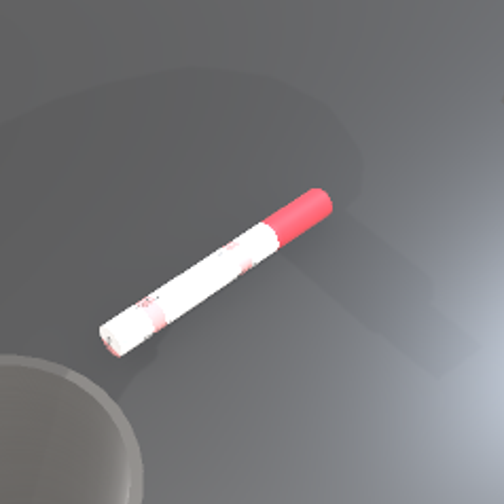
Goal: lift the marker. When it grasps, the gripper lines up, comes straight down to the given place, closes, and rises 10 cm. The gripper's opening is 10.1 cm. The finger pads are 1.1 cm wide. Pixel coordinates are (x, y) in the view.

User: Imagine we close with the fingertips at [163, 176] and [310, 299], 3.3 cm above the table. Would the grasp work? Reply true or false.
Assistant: false
